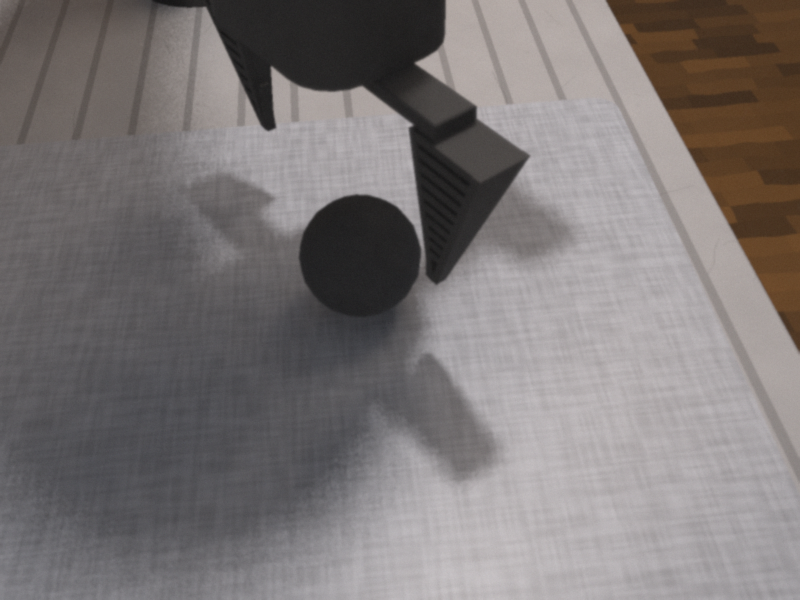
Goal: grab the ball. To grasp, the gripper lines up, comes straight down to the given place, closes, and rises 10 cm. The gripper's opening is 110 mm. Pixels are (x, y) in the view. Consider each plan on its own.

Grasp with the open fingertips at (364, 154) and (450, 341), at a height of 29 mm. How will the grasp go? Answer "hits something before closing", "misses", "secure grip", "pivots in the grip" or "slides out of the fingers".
slides out of the fingers

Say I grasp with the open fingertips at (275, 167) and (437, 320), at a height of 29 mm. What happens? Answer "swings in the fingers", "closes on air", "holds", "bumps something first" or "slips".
holds

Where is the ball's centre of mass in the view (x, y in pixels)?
(360, 256)

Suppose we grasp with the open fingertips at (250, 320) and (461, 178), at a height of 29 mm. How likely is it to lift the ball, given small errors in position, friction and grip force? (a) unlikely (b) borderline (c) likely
c

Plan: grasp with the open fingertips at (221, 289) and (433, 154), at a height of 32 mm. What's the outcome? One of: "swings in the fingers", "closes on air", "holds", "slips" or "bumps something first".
slips

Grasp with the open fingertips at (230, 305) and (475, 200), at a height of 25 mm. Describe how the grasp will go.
It's held firmly, and lifts cleanly.
